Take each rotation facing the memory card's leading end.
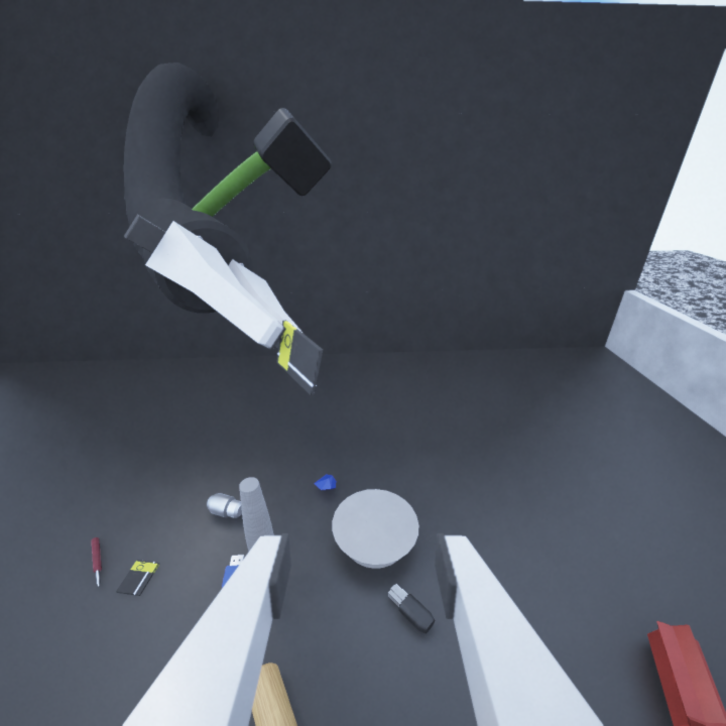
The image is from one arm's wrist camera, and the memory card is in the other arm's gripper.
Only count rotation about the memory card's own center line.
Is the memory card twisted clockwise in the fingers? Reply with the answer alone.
No

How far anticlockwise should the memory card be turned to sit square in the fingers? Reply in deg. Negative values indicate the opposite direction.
-30
